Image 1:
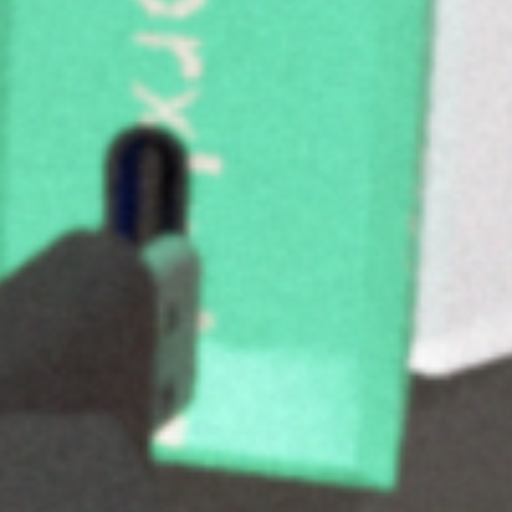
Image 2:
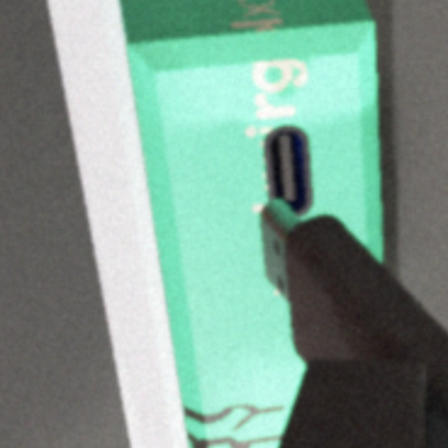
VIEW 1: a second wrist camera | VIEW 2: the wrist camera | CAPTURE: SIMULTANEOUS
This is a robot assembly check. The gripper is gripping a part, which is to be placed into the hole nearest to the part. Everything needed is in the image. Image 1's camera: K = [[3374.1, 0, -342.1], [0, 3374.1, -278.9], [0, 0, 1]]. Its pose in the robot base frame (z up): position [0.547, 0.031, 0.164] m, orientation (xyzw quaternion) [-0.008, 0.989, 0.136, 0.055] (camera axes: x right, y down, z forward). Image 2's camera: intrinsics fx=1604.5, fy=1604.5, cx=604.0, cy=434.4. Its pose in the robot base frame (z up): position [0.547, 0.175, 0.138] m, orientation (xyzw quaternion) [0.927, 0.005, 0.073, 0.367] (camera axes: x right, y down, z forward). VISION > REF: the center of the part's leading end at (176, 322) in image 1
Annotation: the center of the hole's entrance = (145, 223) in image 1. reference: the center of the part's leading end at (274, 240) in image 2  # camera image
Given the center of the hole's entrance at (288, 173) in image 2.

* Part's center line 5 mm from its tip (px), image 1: (124, 365)
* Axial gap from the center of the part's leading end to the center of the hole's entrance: 10 mm
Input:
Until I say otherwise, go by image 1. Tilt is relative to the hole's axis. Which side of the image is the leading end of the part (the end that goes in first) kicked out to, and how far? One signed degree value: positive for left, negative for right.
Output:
-18°
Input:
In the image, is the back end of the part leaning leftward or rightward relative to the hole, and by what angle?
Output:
Leftward, 18°
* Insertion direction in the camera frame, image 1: [0.28, -0.26, 0.92]
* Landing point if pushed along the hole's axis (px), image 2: (256, 175)
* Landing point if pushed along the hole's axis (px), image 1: (205, 232)
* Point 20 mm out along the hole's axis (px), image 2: (330, 314)
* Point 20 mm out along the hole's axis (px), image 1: (74, 419)
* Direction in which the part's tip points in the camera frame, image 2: [-0.58, -0.58, 0.57]
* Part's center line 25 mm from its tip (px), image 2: (431, 416)
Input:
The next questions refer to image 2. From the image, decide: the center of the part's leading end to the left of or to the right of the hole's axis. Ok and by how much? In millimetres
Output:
Left, 3 mm
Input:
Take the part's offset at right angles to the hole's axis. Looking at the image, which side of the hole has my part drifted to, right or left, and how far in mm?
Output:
Left, 3 mm
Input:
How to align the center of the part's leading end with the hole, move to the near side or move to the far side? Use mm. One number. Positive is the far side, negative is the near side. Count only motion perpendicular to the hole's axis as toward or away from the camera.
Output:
1
